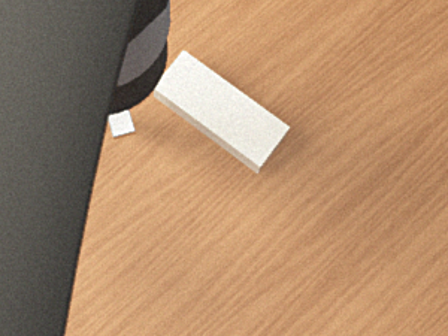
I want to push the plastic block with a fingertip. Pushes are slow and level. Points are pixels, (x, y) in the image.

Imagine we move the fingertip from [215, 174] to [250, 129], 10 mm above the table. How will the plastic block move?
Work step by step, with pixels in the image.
In the image, it goes mostly up.
The center of mass is at [220, 111].
The push's line passes right of the center of mass.
Pushing up, right of the center of mass, turns it counterclockwise.
Answer: It slides, and turns counterclockwise by about 25° (seen from above).
